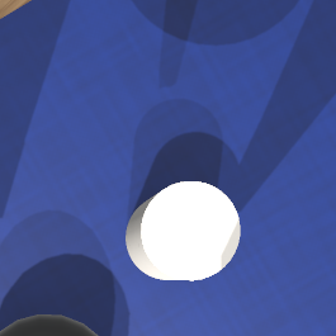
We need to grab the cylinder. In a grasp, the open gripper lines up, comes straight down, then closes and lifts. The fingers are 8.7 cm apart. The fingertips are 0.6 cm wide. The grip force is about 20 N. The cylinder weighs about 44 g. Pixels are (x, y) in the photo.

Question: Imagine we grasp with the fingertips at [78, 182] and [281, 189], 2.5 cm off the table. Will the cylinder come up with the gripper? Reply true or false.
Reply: false
